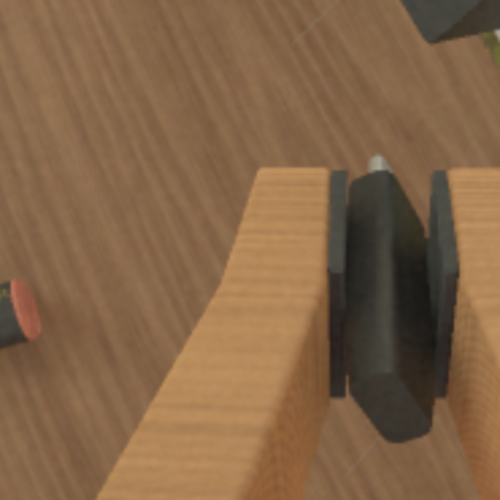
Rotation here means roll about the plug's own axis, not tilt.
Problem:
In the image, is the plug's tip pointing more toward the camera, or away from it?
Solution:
Away
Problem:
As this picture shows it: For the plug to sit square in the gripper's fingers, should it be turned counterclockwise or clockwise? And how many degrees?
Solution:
Clockwise, 27°
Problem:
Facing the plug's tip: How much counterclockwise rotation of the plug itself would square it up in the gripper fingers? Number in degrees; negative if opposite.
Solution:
+27
